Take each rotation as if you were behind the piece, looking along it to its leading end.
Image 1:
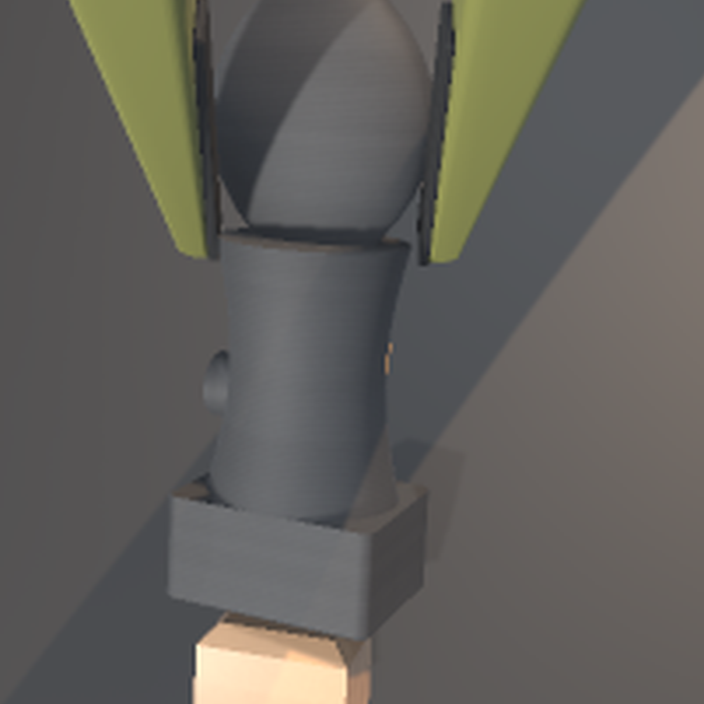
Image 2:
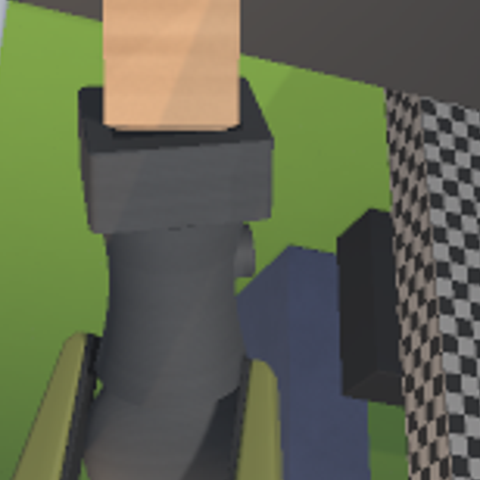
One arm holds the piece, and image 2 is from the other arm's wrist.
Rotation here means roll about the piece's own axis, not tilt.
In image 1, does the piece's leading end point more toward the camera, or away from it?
away
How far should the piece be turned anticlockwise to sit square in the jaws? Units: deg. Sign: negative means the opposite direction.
24
